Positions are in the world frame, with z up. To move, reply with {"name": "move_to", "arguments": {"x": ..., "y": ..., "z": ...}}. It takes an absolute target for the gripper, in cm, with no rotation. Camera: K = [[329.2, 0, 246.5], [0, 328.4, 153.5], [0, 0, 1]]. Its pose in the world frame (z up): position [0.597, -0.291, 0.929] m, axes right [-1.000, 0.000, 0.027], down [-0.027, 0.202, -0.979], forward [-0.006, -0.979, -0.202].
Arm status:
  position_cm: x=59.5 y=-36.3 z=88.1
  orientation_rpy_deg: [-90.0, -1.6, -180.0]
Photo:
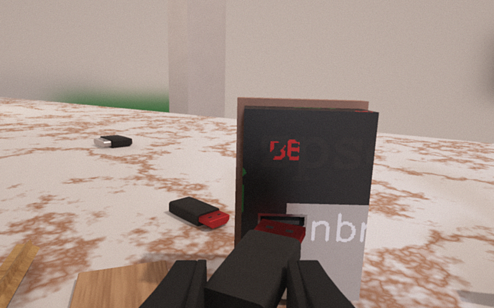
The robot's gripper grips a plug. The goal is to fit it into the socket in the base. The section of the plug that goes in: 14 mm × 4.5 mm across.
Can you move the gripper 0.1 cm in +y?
{"name": "move_to", "arguments": {"x": 59.5, "y": -36.2, "z": 88.1}}
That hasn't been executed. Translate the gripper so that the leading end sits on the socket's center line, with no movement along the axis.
{"name": "move_to", "arguments": {"x": 59.5, "y": -36.3, "z": 88.1}}
